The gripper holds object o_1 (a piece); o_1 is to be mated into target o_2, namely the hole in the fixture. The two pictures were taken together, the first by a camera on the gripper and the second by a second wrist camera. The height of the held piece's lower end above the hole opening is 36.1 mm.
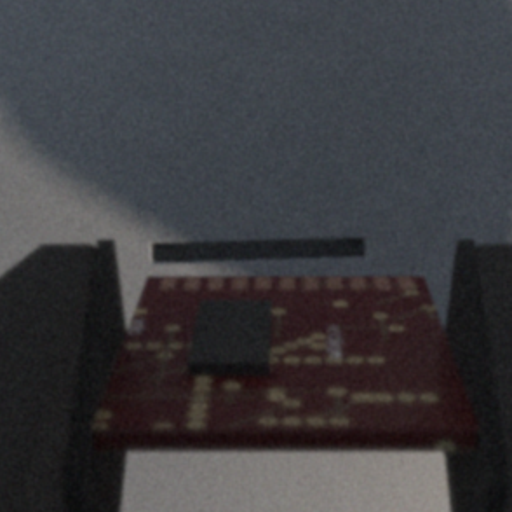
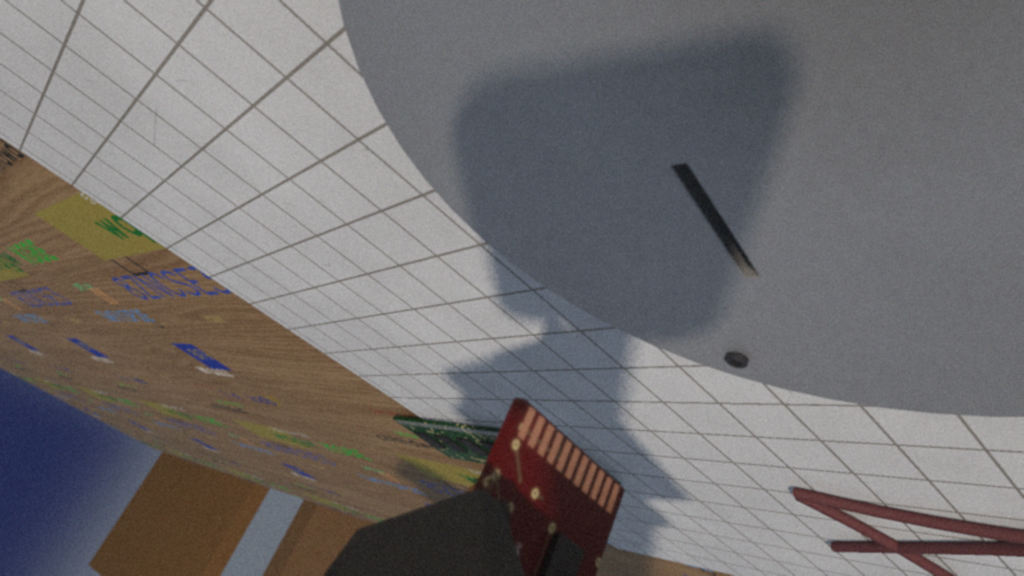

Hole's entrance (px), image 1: (257, 250)
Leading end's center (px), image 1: (285, 284)
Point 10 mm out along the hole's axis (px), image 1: (255, 275)
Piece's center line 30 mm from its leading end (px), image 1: (285, 422)
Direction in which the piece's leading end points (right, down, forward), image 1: [0.00, -0.33, 0.94]
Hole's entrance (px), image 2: (717, 225)
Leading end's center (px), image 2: (574, 445)
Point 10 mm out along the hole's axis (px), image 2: (697, 284)
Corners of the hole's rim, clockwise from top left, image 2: (670, 166), (686, 163), (759, 277), (744, 277)
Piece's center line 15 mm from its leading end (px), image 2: (526, 568)
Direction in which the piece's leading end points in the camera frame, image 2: [0.39, -0.81, 0.44]
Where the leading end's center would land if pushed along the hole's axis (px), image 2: (663, 214)
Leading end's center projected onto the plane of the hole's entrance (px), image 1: (286, 191)
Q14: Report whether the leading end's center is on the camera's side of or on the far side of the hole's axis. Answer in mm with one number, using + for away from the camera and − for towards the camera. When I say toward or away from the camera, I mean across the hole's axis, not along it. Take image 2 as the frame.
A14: 1
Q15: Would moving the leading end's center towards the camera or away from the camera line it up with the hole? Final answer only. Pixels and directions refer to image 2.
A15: Towards
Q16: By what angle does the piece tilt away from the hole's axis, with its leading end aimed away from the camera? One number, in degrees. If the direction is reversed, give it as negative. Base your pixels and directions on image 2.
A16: 0
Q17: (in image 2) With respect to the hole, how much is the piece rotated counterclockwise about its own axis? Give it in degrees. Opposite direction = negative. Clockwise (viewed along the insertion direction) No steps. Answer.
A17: -2
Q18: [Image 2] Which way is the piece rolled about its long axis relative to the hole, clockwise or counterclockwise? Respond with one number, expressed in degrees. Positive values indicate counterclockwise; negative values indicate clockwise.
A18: -2
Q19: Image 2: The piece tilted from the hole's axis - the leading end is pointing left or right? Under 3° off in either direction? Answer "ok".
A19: ok
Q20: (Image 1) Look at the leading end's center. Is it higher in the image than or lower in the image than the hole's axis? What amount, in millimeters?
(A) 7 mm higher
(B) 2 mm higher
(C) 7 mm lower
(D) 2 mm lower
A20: A
